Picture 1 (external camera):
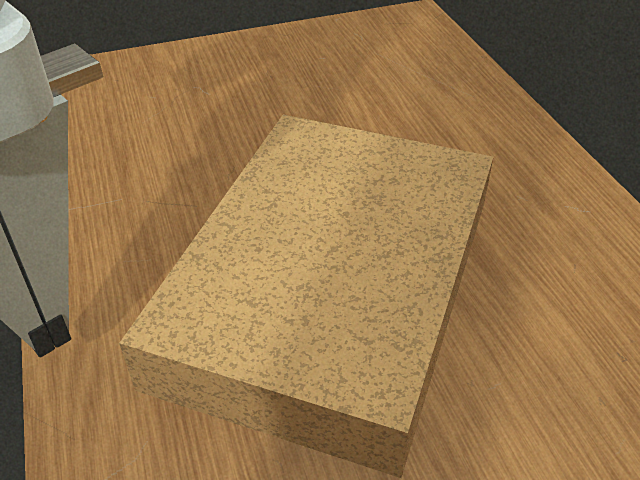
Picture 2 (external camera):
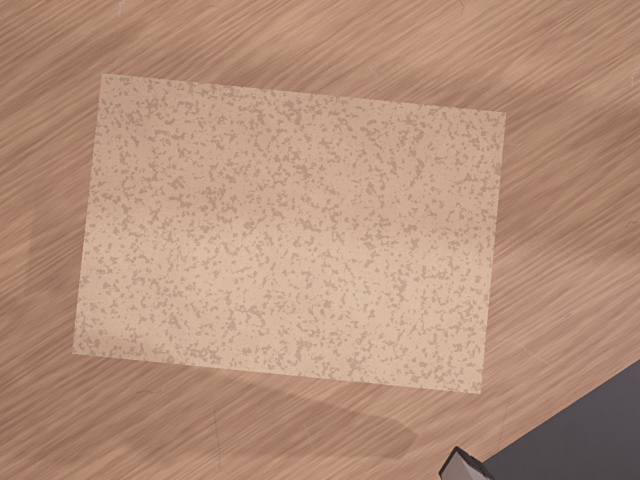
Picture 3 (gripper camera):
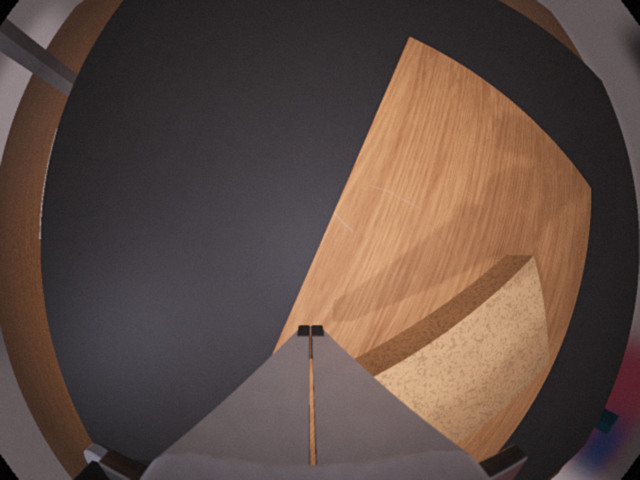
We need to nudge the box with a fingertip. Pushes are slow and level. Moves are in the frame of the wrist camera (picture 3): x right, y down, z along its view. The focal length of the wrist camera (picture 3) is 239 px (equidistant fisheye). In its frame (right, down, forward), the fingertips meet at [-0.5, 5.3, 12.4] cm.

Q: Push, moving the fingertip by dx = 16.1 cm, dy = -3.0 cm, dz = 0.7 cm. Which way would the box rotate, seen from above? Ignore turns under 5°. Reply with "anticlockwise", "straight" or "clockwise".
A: clockwise
